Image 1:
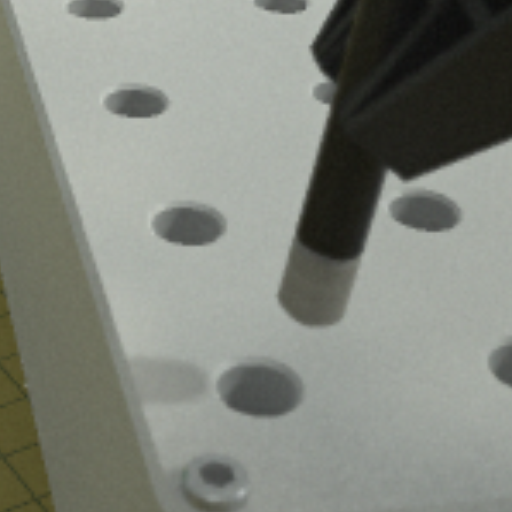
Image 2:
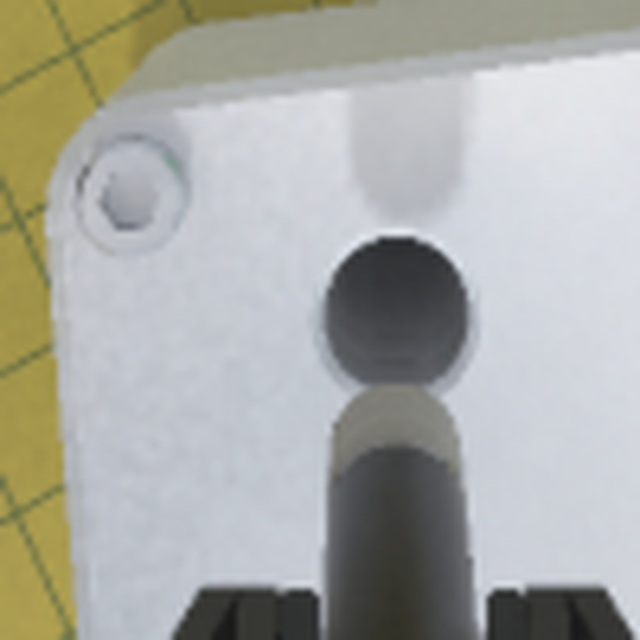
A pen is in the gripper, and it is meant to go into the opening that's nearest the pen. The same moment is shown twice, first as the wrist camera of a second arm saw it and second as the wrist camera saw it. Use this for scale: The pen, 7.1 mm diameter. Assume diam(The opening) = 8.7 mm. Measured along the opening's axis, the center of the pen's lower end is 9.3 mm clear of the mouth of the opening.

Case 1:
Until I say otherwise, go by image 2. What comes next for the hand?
Swing the pen's rear end 8 degrees up in the image, pivoting on its leading end. Shift the pen 4 mm up in the image. Then push it straight in.
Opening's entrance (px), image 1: [257, 385]
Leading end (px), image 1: [308, 312]
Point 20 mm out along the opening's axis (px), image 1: [276, 222]
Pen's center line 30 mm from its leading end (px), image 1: [383, 53]
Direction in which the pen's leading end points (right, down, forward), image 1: [-0.20, 0.92, 0.34]
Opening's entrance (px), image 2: [396, 316]
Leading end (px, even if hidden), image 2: [394, 443]
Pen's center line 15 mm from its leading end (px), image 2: [398, 579]
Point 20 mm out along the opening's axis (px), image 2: [396, 406]
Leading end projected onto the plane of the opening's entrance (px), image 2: [394, 399]
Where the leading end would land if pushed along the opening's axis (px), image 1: [299, 386]
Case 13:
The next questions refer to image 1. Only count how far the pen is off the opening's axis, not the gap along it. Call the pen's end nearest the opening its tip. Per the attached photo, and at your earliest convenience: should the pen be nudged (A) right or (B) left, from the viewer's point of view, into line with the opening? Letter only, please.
B
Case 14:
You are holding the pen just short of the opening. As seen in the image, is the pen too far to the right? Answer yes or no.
Yes
